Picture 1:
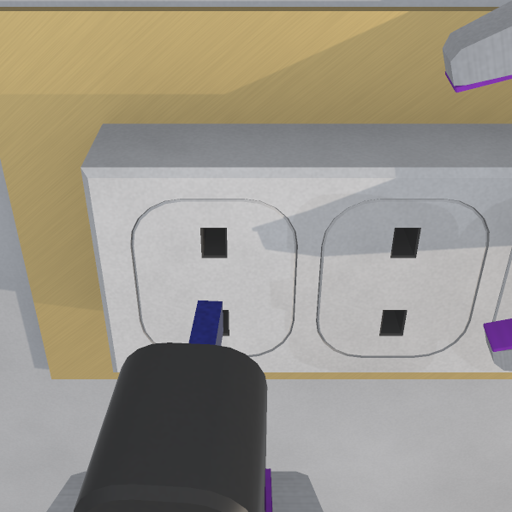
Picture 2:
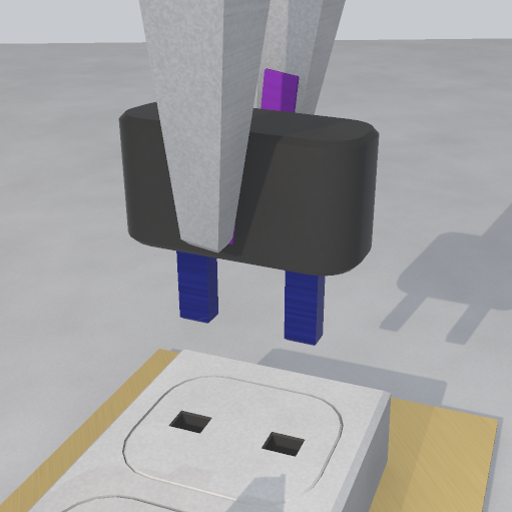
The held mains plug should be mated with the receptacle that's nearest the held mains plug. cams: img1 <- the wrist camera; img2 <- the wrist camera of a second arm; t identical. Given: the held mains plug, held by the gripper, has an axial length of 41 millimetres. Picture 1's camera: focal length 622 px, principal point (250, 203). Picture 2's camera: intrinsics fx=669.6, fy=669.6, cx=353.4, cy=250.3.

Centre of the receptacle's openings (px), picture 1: (215, 284)
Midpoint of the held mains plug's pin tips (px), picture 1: (213, 362)
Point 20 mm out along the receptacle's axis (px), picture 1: (210, 350)
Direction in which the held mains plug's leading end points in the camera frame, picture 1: [0.07, -0.50, 0.86]
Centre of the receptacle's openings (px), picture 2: (236, 432)
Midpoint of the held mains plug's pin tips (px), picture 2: (250, 328)
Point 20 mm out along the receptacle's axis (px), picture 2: (230, 355)
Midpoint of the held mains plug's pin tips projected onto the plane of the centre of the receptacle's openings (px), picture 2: (256, 441)
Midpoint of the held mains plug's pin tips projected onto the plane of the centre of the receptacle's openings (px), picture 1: (220, 264)

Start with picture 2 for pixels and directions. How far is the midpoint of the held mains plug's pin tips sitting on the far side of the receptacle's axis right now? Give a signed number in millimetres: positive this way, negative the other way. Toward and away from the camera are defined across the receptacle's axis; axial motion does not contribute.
-3.5

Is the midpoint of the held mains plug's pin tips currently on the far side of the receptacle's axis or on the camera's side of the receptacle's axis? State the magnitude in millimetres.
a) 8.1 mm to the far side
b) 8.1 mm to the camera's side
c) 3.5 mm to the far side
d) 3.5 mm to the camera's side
d

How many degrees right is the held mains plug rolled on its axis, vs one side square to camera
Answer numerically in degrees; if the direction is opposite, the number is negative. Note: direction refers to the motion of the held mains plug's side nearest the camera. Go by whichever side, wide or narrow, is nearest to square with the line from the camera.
-25

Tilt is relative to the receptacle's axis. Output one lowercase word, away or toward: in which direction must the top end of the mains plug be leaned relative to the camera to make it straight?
toward

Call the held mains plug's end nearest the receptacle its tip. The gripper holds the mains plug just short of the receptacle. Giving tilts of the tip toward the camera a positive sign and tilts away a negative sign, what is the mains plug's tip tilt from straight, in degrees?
+3°

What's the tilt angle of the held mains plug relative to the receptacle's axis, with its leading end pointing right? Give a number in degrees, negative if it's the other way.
-2

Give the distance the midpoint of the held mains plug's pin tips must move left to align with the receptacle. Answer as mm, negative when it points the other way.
4.2
